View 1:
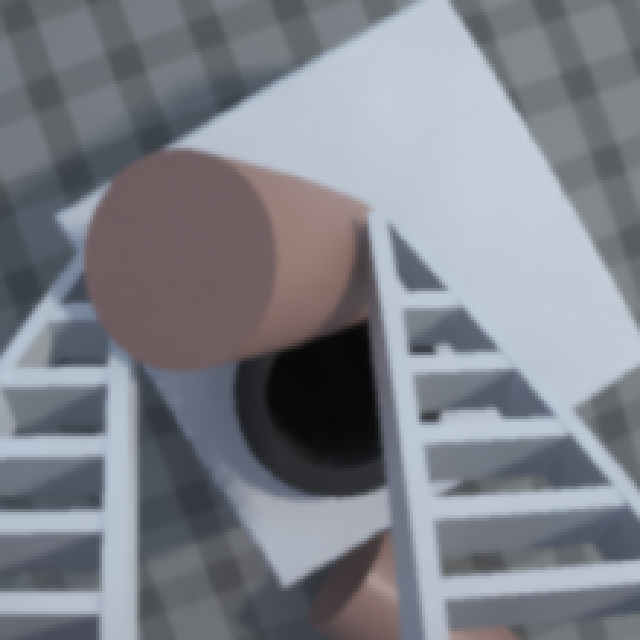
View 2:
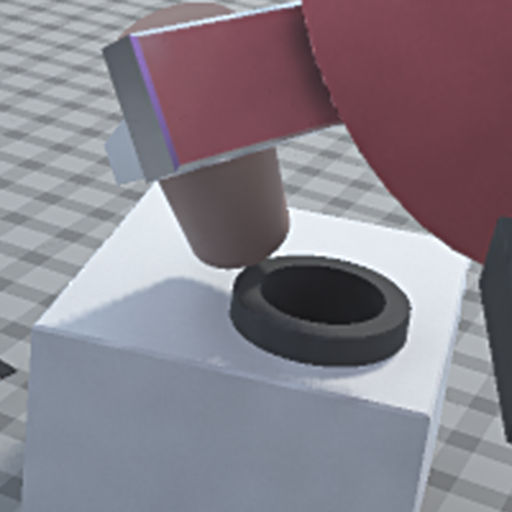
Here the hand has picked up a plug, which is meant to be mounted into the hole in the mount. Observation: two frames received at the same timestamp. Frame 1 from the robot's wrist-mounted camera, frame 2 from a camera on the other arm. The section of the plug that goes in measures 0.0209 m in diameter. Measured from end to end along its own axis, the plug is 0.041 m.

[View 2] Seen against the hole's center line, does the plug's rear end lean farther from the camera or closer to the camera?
Closer
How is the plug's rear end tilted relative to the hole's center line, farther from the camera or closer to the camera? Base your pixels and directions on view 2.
Closer
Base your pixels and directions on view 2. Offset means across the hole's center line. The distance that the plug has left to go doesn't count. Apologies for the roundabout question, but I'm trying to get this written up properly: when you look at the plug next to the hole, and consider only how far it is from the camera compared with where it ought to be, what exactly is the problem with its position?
It's too far from the camera
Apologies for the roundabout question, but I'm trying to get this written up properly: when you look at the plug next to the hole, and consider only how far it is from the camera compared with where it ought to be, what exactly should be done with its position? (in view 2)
Move it closer to the camera
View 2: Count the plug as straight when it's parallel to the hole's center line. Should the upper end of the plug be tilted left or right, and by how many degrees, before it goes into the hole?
Right, 17.6 degrees
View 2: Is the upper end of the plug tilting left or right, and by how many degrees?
Left, 17.6 degrees
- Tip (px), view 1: (332, 260)
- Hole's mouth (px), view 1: (340, 394)
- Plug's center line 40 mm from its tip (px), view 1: (181, 260)
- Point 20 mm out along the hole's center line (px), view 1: (361, 413)
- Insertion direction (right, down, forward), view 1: [0.01, -0.05, 1.00]
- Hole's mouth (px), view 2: (322, 293)
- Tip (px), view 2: (239, 230)
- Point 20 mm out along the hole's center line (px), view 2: (338, 183)
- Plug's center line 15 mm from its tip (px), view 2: (218, 168)
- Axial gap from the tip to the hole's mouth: 0.0044 m
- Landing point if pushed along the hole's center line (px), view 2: (236, 253)
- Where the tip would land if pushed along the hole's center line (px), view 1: (328, 260)
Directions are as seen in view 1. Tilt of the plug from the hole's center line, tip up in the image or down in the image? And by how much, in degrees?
Up, 0.7°
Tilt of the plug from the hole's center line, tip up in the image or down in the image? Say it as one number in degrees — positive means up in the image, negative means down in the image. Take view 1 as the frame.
+0.7
